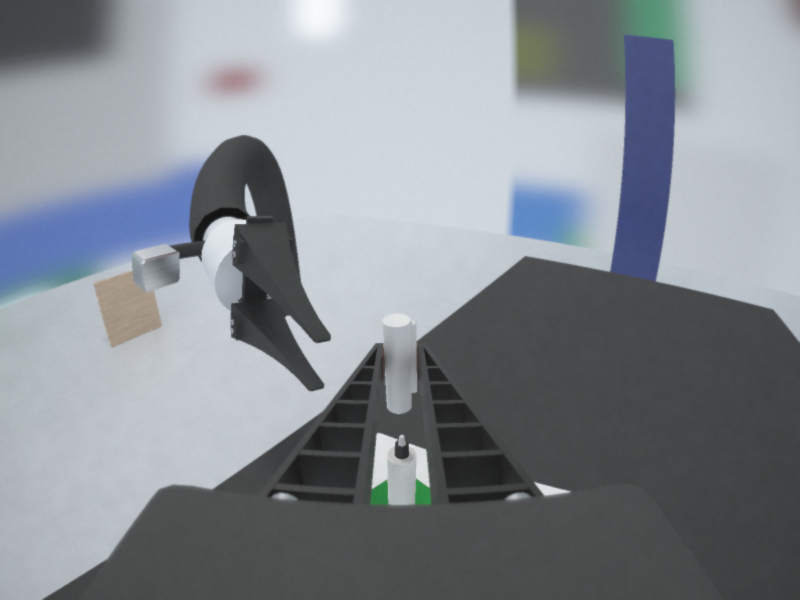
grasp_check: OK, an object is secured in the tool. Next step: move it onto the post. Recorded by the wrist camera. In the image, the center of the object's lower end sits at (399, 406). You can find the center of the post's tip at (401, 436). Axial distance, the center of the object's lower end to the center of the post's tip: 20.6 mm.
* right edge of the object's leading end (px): (411, 405)
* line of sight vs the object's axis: 49°
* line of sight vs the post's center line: 48°
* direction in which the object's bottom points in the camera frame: [0.03, 0.91, 0.42]
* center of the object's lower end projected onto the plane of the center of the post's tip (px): (399, 439)
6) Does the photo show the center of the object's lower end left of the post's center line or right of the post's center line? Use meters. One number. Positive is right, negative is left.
-0.001
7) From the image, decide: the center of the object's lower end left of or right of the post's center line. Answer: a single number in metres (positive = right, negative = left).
-0.001
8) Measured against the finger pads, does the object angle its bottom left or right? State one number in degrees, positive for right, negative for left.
+1
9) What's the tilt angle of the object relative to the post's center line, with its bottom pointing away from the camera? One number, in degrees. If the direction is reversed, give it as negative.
+3
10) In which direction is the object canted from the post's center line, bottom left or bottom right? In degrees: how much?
right, 1°
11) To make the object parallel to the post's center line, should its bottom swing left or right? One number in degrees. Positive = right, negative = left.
-1
